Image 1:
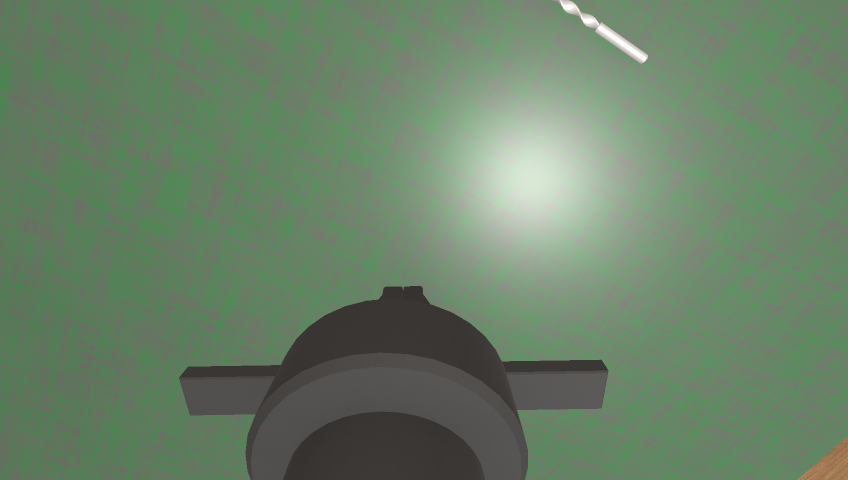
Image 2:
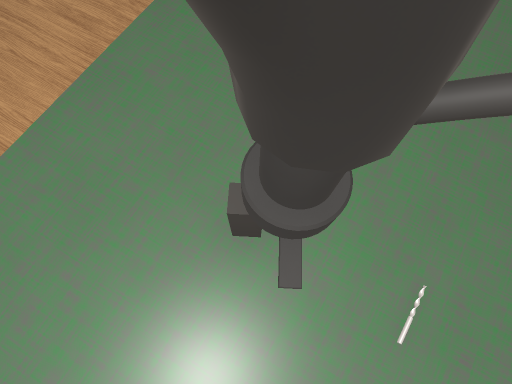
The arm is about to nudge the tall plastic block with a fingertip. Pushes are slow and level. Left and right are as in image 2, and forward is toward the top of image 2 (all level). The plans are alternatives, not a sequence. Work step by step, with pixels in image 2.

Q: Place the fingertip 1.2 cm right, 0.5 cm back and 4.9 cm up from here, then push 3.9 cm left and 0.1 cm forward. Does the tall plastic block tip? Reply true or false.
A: Center of mass: (246, 213)
Path: (307, 203) to (251, 202)
The push is 6.2 cm up, and the edge of the base is 1.3 cm past the center of mass.
Tipping takes table friction over about 0.2, and most tables have more.
Answer: true

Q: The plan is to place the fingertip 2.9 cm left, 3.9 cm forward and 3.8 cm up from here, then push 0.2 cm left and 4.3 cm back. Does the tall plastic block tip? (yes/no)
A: Center of mass: (246, 213)
Path: (249, 155) to (246, 206)
The push is 5.1 cm up, and the edge of the base is 1.1 cm past the center of mass.
Tipping takes table friction over about 0.2, and most tables have more.
Answer: yes
